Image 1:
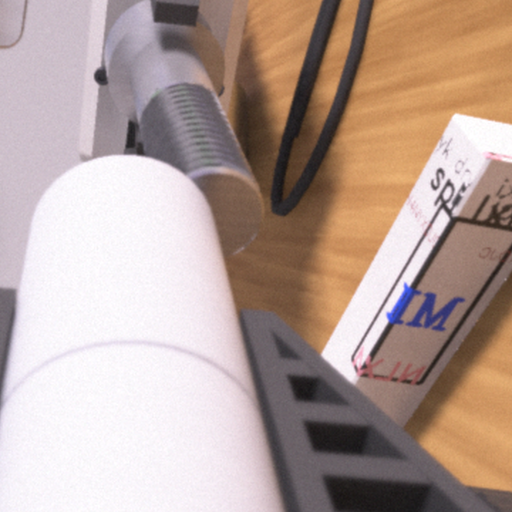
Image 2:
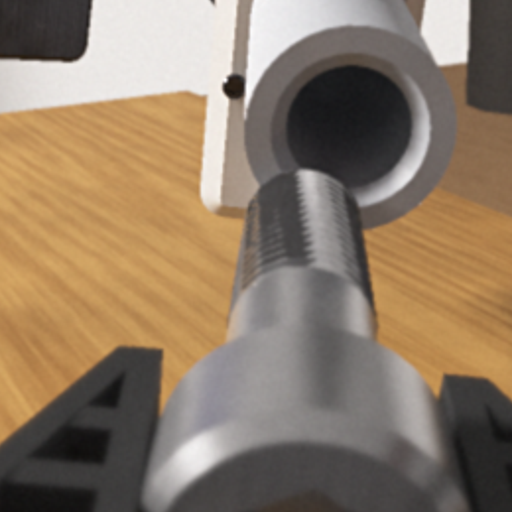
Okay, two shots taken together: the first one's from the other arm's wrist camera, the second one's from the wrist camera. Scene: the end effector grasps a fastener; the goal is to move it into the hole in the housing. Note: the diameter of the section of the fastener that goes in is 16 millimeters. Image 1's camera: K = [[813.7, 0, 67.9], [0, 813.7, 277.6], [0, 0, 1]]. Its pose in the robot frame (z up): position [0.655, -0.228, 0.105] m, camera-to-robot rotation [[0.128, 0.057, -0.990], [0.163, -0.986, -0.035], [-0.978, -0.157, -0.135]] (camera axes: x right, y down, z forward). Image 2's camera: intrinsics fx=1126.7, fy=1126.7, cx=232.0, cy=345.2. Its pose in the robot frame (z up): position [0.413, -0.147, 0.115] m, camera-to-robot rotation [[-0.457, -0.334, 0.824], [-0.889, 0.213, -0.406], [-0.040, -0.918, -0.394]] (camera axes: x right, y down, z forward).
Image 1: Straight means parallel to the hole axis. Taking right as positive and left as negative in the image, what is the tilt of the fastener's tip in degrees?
3°

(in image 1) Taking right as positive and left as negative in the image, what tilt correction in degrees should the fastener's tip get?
-3°

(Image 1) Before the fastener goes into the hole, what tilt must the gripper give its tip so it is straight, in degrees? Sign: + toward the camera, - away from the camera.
+3°

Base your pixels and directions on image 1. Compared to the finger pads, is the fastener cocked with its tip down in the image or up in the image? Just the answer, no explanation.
Down

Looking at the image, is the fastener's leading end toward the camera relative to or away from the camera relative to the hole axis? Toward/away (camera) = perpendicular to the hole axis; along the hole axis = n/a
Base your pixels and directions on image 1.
Toward

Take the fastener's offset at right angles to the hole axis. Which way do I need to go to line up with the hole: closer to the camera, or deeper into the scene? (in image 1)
Deeper into the scene.
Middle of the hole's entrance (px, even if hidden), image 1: x=122, y=241
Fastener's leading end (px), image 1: x=212, y=217
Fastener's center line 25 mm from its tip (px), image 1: x=189, y=147
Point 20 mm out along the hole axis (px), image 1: x=120, y=185
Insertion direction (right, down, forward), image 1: [-0.04, 0.51, -0.86]
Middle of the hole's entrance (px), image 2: x=349, y=132
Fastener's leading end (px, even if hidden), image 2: x=302, y=224
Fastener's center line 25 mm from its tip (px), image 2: x=302, y=294
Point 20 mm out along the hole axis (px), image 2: x=360, y=185
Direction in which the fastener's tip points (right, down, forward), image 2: [0.06, -0.41, 0.91]
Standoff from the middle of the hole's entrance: 0.10 cm
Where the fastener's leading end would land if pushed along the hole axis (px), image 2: x=302, y=221
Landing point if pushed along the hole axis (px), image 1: x=213, y=220
